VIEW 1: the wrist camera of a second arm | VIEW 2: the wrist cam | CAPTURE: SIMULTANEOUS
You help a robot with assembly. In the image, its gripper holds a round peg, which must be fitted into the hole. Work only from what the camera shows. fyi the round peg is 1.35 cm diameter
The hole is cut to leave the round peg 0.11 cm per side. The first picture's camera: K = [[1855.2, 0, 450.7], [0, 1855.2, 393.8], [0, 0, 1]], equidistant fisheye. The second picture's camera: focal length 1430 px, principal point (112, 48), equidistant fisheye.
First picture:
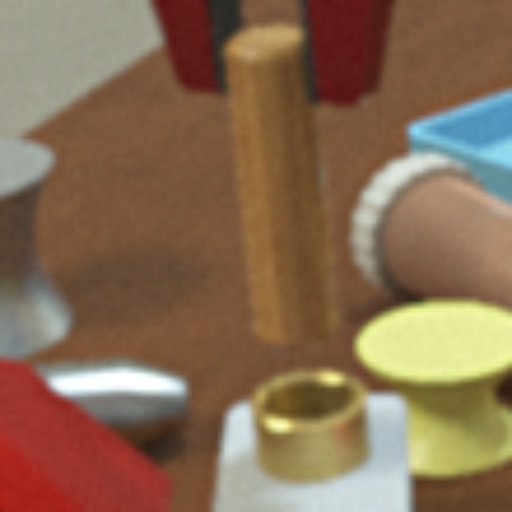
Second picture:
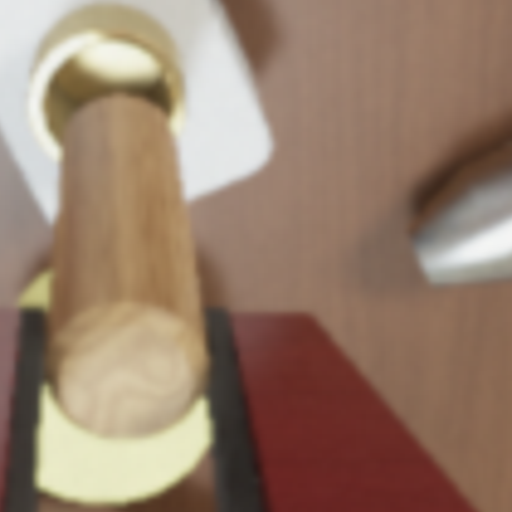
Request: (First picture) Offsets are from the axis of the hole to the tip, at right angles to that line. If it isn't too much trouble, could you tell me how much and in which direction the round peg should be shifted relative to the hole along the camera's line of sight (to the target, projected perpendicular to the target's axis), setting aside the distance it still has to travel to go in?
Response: 1.0 mm toward the camera
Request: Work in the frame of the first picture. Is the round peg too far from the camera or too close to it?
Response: Too far from the camera, by 1.0 mm.
